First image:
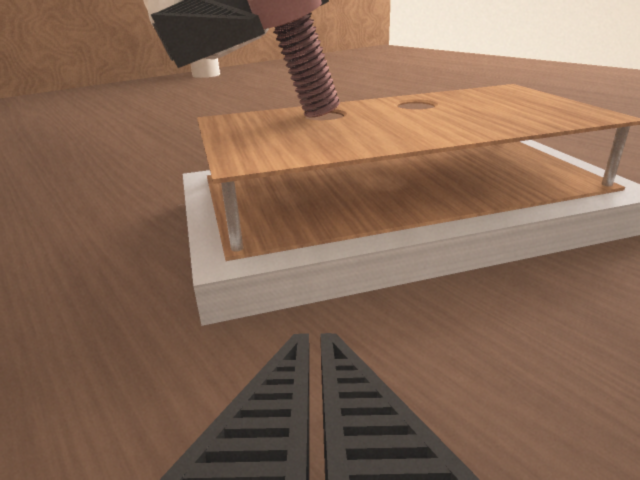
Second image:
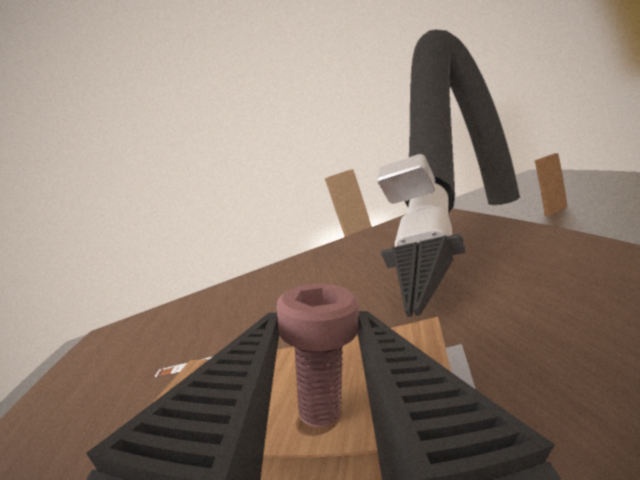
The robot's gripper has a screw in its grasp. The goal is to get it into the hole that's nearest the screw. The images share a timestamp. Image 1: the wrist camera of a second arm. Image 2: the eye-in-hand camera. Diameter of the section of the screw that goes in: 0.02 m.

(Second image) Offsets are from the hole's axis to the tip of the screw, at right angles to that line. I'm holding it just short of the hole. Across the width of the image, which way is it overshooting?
To the right.
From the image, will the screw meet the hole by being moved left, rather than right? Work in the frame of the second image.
Yes
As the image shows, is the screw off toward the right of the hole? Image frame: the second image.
Yes
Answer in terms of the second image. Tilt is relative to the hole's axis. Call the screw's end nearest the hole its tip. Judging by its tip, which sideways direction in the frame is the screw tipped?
Left
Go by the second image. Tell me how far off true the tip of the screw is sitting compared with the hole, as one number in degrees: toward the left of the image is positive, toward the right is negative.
17°
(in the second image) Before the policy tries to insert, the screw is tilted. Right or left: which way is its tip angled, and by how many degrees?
Left, 17 degrees
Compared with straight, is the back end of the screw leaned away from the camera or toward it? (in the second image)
Toward the camera
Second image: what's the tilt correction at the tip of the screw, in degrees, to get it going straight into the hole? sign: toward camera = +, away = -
+7°
